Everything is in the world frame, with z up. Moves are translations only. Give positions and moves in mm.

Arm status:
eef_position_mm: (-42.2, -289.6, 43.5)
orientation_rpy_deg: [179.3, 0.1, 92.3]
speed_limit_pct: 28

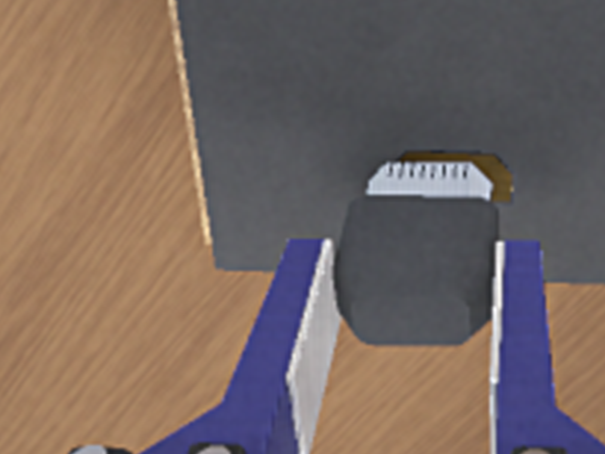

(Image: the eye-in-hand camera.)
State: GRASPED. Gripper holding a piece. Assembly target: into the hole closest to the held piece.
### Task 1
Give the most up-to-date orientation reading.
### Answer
[179.3, 0.1, 92.3]
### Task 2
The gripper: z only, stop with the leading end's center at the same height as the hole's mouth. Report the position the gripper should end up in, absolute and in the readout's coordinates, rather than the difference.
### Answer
(-42.2, -289.6, 42.3)
